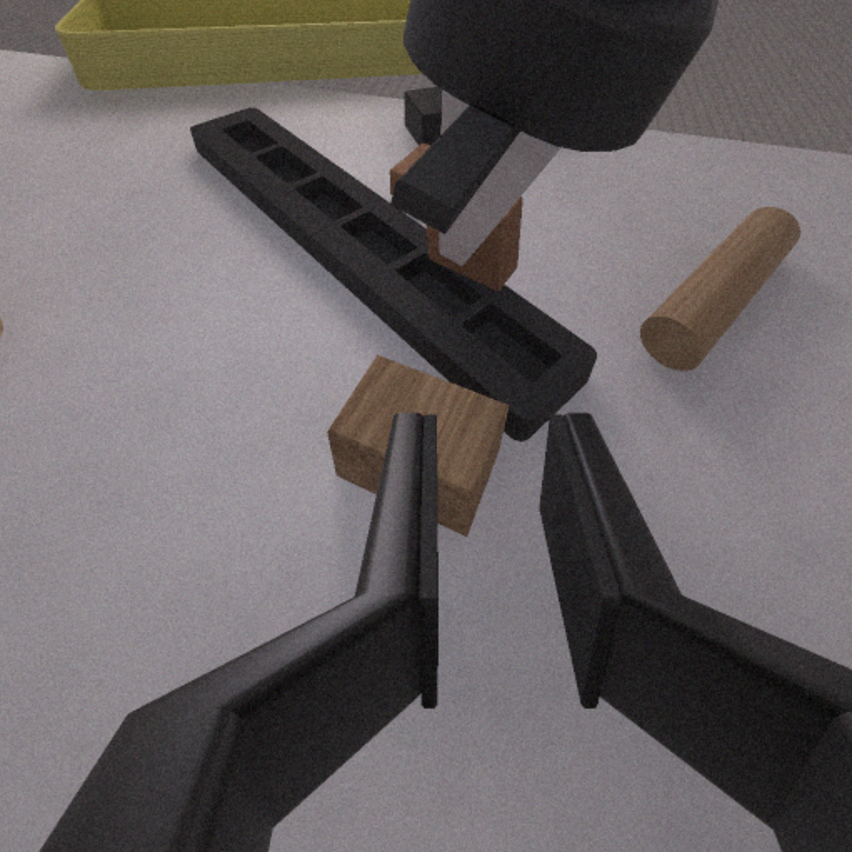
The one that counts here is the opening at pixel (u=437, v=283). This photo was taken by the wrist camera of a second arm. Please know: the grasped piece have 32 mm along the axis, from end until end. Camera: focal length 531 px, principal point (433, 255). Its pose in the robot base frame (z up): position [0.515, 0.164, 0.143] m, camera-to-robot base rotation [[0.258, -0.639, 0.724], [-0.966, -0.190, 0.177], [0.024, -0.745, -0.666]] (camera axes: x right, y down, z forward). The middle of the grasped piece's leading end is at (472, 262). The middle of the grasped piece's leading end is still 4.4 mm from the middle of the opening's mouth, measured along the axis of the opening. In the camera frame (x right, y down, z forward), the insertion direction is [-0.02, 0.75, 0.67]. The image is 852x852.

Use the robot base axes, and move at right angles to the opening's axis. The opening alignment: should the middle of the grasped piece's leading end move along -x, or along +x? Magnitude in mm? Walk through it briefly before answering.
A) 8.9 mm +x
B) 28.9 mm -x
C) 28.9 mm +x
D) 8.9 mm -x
Move right ≈ -11.7 mm, along [0.18, -0.98, 0.00]
Move farther from the camera ≈ -6.9 mm, along [0.98, 0.18, 0.00]
x: -11.7 × 0.18 + -6.9 × 0.98 = -8.9 mm
So: D
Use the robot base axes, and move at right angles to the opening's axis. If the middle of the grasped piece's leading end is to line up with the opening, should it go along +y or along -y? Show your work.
Move right ≈ -11.7 mm, along [0.18, -0.98, 0.00]
Move farther from the camera ≈ -6.9 mm, along [0.98, 0.18, 0.00]
y: -11.7 × -0.98 + -6.9 × 0.18 = 10.2 mm
So: +y
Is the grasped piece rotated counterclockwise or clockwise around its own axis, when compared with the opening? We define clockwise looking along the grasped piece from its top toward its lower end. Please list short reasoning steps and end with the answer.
Across its lower end, its midline runs from (439, 247) to (508, 279)
Matched to the opening, that would run from (444, 242) to (503, 284)
So it's rolled about 12° counterclockwise
So: Counterclockwise
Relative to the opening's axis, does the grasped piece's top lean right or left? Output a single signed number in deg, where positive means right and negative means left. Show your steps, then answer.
Lower end at (472, 262)
10 mm back along its center line: (472, 242)
If it were straight, that would be at (474, 241)
The difference has a component of 2.3 px left
At about 2.95 px/mm, that's 2.3 / 2.95 = 0.8 mm
Its top leans asin(0.8 / 10) = 5° that way, so its lower end points right
So: -5
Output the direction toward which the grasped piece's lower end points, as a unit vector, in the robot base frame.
[0.10, -0.06, -0.99]
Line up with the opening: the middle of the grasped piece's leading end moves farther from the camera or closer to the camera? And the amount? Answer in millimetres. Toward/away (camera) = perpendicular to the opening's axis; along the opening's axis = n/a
Closer, 6.9 mm
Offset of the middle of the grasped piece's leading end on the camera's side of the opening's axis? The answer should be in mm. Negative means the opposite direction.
-6.9
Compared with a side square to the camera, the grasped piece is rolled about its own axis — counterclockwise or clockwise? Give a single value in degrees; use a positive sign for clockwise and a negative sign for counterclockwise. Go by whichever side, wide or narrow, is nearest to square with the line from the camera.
33
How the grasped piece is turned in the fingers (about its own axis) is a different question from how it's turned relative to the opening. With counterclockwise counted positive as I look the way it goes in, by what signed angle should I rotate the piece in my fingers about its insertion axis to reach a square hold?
10°
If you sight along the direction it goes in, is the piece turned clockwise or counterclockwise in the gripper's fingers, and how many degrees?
Clockwise, 10 degrees
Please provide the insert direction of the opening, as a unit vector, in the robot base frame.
[0.00, 0.00, -1.00]
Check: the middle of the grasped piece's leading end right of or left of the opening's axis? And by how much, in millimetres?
Right, 11.7 mm
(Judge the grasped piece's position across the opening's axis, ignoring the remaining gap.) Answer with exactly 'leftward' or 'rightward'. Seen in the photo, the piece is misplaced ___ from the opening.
rightward
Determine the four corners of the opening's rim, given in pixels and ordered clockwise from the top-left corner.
(394, 270), (425, 252), (483, 296), (452, 318)
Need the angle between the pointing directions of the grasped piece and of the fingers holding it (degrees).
18 degrees
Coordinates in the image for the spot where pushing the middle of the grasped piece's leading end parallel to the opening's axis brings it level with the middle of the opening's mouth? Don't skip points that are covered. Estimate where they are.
(471, 272)
